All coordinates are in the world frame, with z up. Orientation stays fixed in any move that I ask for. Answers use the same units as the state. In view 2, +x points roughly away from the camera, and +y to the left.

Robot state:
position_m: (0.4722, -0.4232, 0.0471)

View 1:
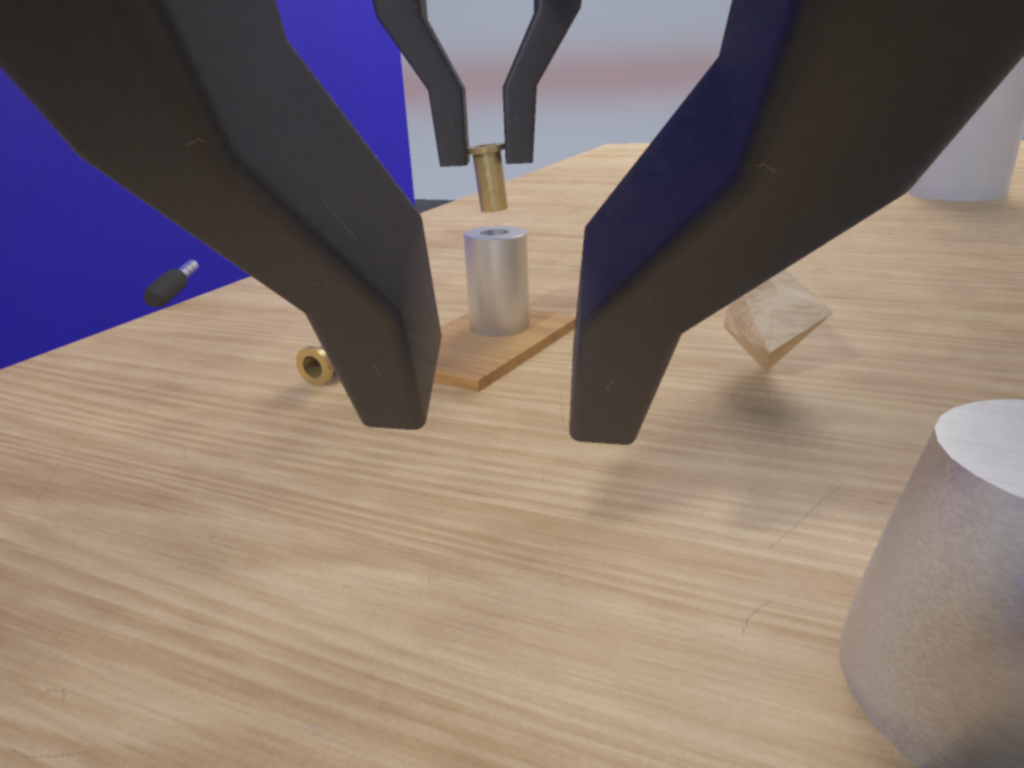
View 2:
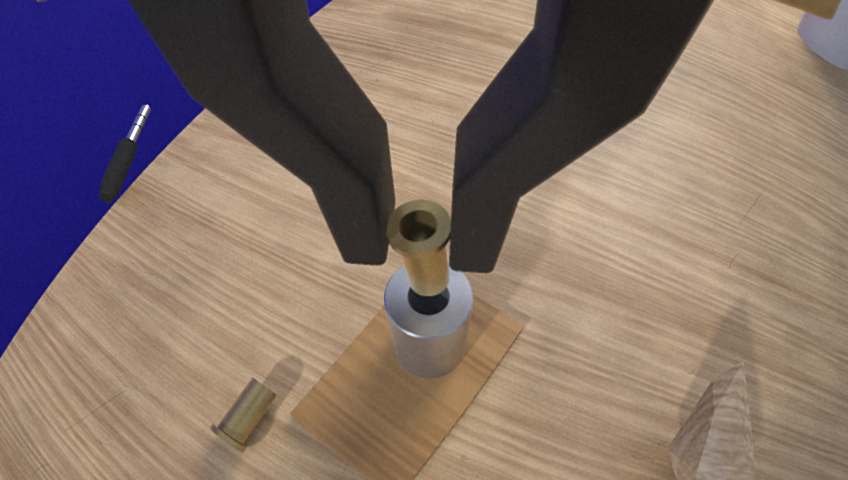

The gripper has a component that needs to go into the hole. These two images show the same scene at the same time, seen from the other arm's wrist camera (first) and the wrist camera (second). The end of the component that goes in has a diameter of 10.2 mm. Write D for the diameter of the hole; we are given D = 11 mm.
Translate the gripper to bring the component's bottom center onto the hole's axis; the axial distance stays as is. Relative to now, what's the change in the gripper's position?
(-0.0011, 0.0001, 0.0000)
